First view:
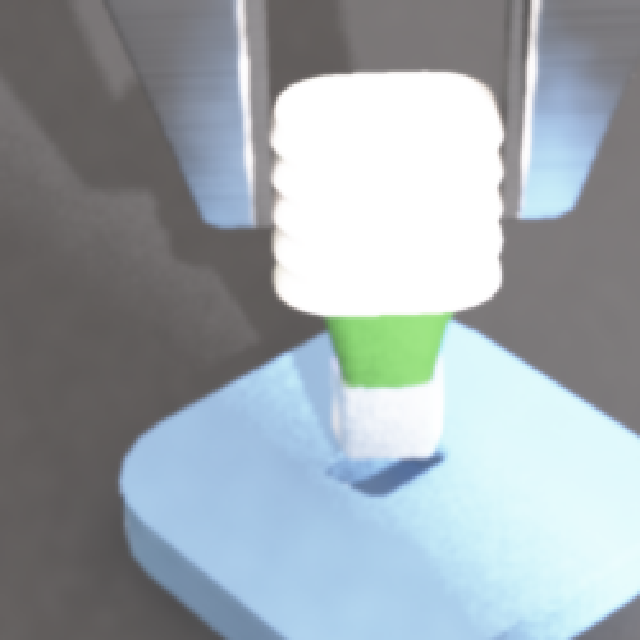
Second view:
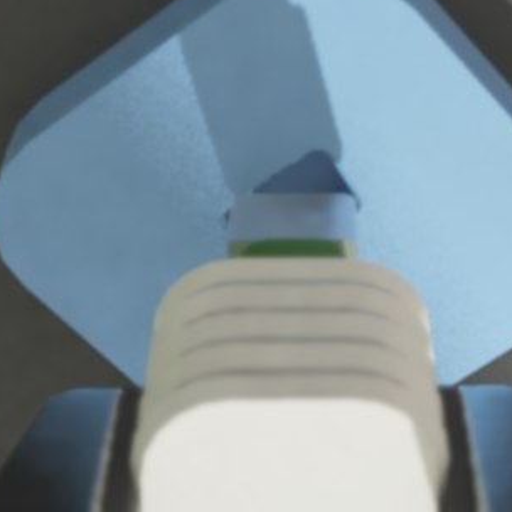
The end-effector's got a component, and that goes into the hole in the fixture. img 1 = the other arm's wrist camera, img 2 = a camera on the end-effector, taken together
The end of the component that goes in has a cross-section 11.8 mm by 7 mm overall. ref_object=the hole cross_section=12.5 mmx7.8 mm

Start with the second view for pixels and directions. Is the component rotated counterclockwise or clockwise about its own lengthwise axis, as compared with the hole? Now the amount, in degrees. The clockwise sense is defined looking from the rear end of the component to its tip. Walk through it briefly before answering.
Across its tip, its midline runs from [235, 225] to [350, 225]
Matched to the hole, that would run from [248, 258] to [337, 192]
So it's rolled about 40° clockwise
Final answer: clockwise, 40°
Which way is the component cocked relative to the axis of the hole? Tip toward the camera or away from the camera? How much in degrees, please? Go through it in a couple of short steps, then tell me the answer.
Tip at [293, 225]
30 mm back along its center line: [291, 420]
If it were straight, that would be at [290, 461]
The difference has a component of 38.7 px toward the camera
At about 9.86 px/mm, that's 38.7 / 9.86 = 3.9 mm
Its rear end leans asin(3.9 / 30) = 7° that way, so its tip points away from the camera
Final answer: away, 7°
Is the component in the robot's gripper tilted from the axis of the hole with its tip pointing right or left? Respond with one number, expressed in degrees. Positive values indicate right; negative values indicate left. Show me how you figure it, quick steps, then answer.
Tip at [293, 225]
30 mm back along its center line: [291, 420]
If it were straight, that would be at [290, 461]
The difference has a component of 0.4 px right
At about 13.0 px/mm, that's 0.4 / 13.0 = 0.0 mm
Its rear end leans asin(0.0 / 30) = 0° that way
Final answer: 0
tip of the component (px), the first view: [387, 441]
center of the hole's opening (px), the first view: [389, 458]
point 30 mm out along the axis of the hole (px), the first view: [388, 226]
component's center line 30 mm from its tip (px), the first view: [386, 185]
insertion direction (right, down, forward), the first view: [0.05, 0.69, 0.72]
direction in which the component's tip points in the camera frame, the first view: [0.04, 0.78, 0.62]
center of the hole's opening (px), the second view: [294, 208]
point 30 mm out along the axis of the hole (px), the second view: [292, 437]
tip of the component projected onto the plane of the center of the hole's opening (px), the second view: [293, 209]
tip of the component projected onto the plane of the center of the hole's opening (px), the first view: [388, 459]
